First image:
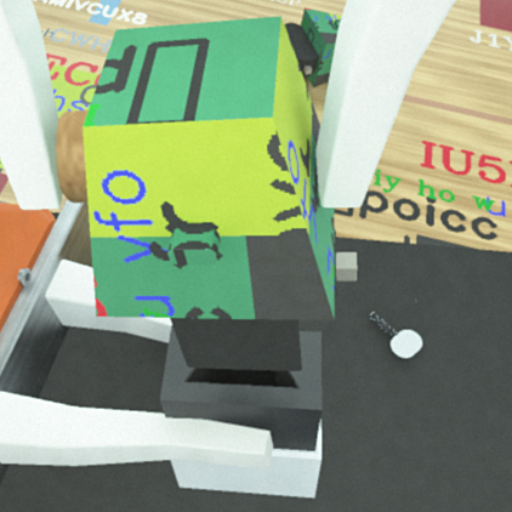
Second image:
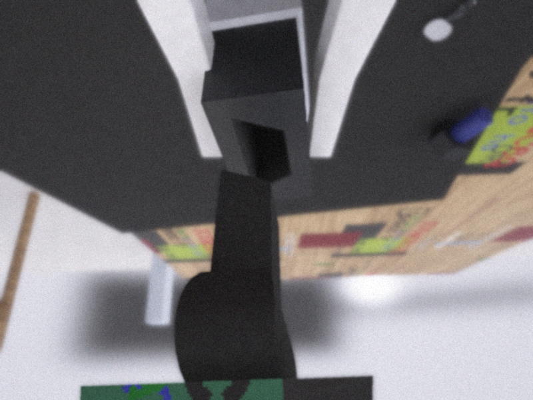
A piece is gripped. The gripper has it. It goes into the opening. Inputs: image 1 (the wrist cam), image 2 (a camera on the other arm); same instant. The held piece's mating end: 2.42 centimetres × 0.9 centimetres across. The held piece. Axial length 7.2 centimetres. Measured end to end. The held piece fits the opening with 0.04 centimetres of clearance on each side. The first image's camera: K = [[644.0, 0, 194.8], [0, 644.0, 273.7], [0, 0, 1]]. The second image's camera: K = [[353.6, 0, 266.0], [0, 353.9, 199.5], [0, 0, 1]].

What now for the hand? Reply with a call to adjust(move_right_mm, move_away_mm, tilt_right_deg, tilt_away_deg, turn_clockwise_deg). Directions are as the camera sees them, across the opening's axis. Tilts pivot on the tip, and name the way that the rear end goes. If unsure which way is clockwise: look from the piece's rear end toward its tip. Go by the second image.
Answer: adjust(2.7, -1.8, 1, 4, -1)
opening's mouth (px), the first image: [242, 365]
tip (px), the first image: [245, 351]
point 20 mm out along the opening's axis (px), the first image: [239, 318]
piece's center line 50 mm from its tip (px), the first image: [211, 188]
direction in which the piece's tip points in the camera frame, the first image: [0.17, 0.60, 0.78]
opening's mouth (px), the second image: [266, 157]
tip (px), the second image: [254, 203]
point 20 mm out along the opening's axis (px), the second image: [267, 233]
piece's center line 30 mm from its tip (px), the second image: [251, 347]
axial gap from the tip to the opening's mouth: 11.7 mm
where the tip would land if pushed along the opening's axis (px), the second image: [254, 162]
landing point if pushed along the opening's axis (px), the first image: [247, 377]
